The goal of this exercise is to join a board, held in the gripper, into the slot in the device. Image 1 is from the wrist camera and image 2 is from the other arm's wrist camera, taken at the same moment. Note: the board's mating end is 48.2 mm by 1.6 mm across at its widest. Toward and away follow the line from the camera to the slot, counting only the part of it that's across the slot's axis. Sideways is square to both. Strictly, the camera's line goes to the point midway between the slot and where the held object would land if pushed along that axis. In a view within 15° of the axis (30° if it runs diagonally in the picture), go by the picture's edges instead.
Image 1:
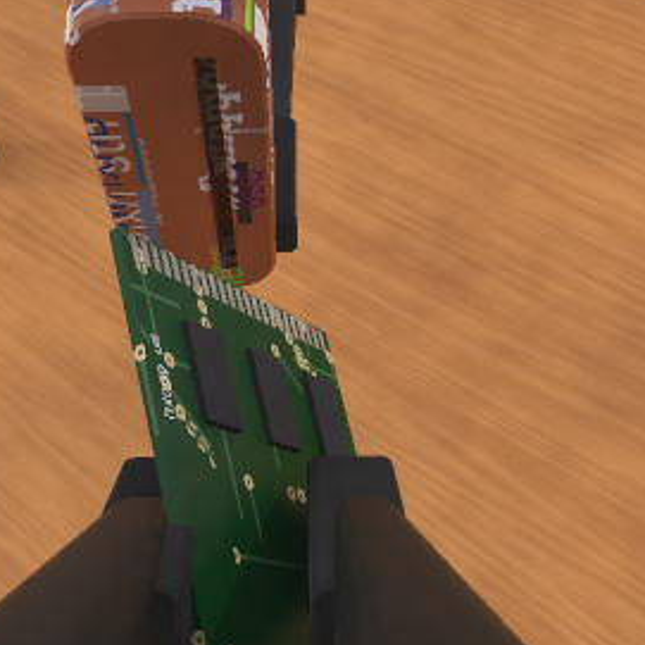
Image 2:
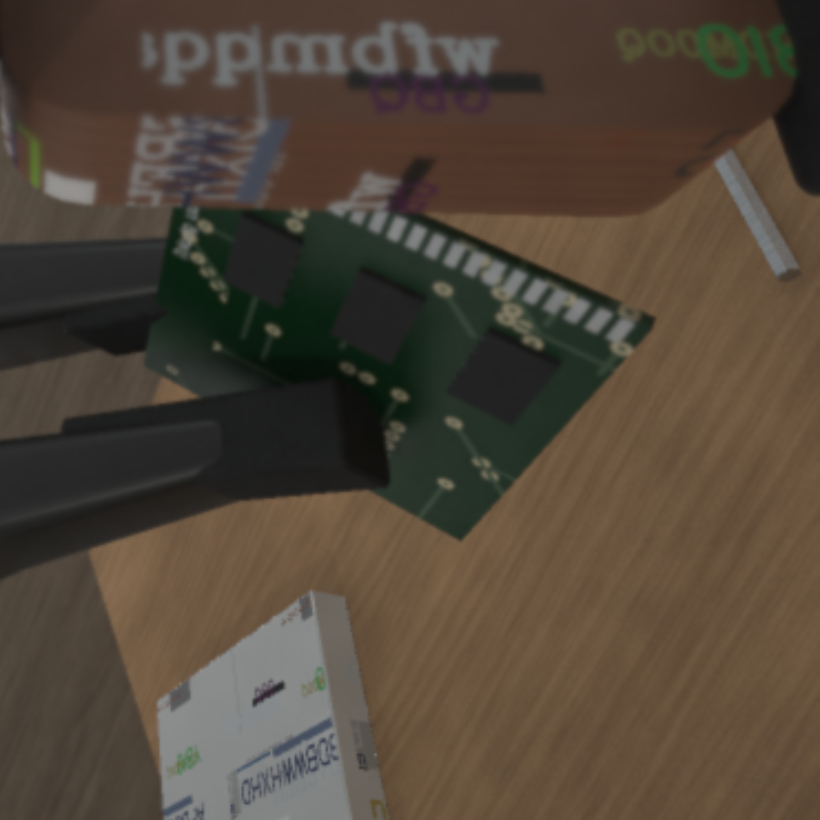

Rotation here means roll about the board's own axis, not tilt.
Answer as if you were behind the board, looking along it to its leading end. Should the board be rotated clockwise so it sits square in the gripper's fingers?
Yes
